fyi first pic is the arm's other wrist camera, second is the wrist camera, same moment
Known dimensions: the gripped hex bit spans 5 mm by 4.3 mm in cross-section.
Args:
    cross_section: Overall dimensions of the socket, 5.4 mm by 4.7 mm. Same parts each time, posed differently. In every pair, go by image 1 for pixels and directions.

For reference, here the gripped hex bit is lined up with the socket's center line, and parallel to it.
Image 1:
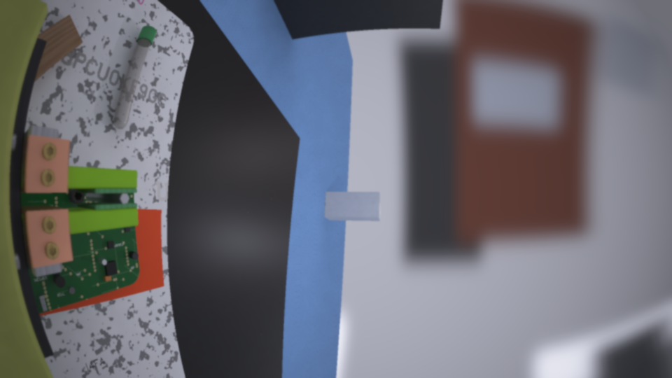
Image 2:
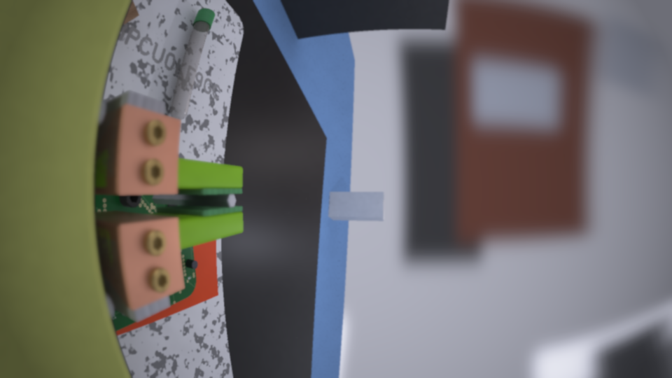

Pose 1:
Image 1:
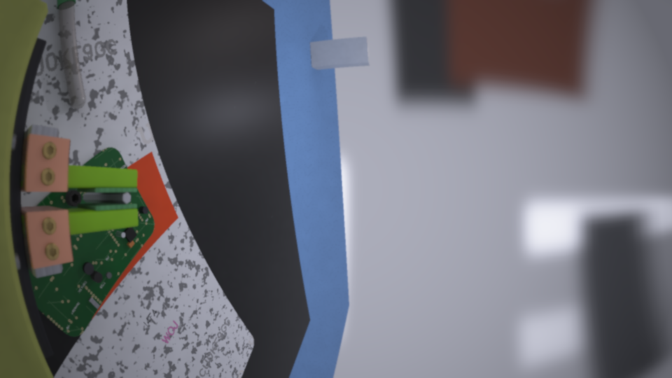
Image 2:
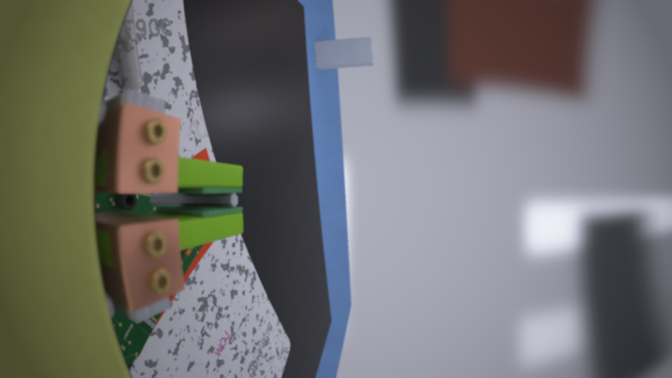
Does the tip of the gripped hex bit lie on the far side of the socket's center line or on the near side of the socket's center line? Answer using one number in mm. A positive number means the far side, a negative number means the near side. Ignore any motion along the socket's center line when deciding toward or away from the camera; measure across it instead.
-1.0

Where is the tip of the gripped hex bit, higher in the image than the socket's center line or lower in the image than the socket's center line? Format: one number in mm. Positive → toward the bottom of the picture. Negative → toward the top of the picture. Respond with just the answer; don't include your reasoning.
-0.8
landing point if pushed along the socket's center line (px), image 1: (73,196)

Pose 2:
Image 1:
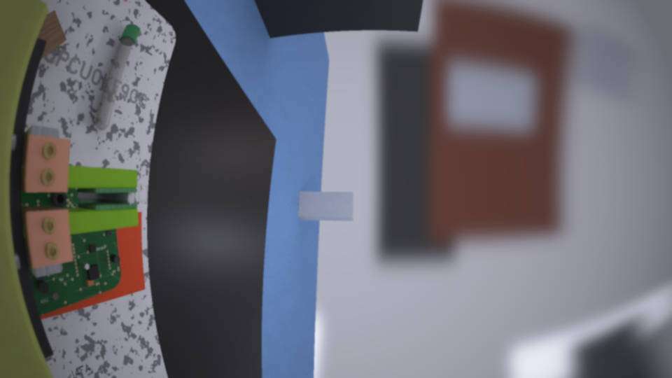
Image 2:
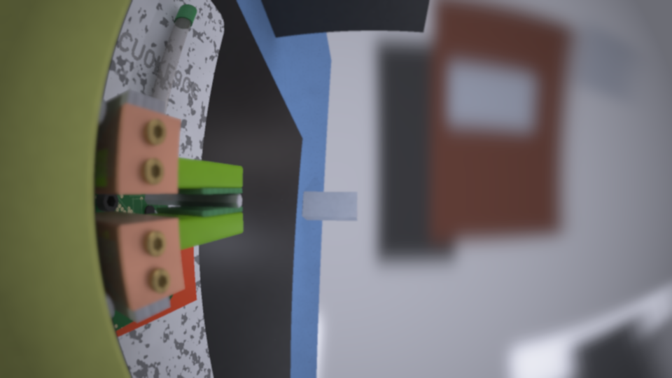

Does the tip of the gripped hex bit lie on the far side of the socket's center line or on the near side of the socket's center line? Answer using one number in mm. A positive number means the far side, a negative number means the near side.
2.5

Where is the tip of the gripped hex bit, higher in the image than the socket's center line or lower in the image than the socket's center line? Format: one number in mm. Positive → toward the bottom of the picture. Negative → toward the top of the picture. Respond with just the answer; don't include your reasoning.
-2.2
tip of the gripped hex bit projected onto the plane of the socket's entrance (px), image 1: (64,195)

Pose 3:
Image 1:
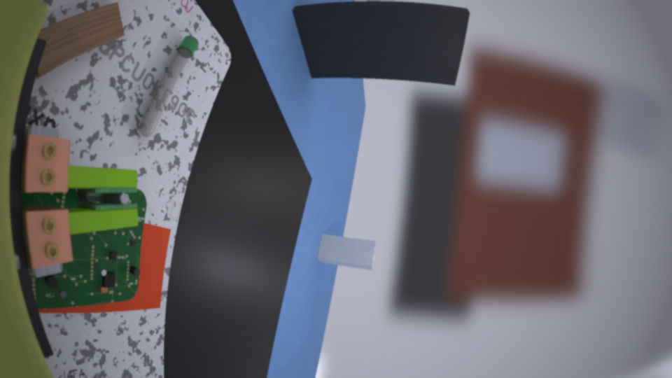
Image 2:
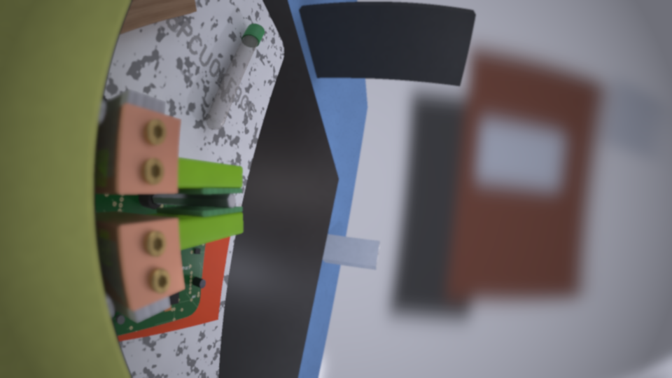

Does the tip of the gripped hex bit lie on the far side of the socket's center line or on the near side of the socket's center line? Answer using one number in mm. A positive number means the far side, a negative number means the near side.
-0.1

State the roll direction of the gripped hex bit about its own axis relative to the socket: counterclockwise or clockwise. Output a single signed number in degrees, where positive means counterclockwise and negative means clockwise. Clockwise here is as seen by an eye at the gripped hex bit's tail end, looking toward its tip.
-2

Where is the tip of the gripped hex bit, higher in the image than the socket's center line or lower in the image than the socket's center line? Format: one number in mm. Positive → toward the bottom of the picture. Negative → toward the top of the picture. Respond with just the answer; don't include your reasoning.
0.0
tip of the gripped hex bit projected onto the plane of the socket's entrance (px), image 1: (88,196)

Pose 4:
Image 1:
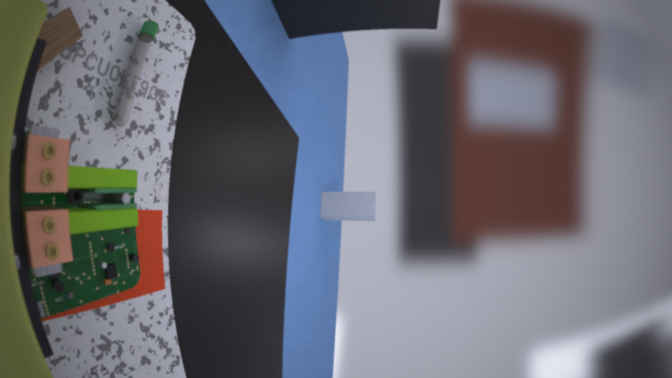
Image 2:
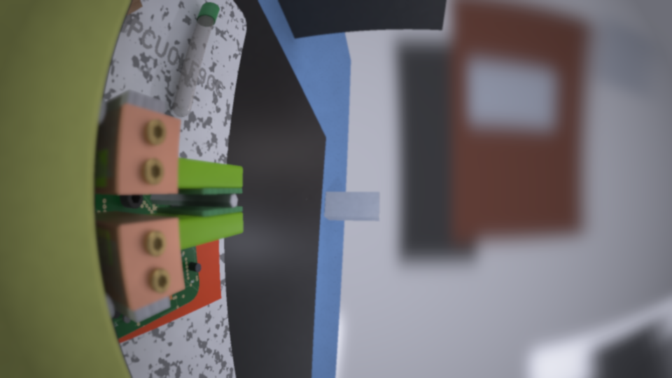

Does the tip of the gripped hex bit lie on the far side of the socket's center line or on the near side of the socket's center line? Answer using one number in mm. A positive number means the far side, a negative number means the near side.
1.7

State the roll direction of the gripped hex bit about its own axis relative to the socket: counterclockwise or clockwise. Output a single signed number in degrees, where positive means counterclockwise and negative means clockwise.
10

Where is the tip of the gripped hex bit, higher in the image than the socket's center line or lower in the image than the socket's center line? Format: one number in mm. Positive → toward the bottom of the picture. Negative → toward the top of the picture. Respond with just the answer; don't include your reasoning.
-0.1
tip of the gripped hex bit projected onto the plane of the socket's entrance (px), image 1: (79,196)

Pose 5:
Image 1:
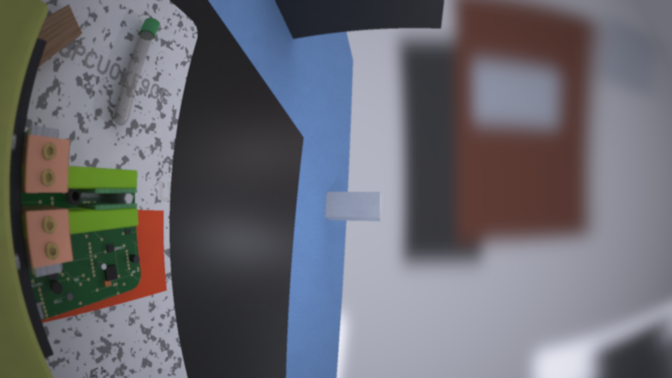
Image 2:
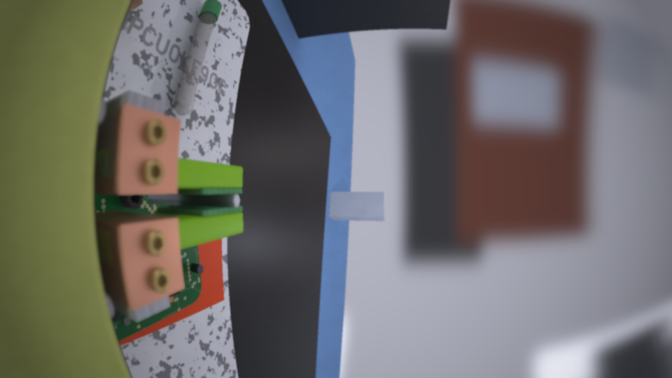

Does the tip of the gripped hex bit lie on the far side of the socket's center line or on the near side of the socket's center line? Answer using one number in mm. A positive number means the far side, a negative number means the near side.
1.3

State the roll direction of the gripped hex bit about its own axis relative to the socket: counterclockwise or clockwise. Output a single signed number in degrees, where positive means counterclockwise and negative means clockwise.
2

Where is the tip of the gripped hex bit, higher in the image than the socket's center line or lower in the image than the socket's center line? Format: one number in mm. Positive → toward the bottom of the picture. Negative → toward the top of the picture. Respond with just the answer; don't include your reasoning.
-0.1
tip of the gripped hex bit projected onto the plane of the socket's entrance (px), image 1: (77,196)
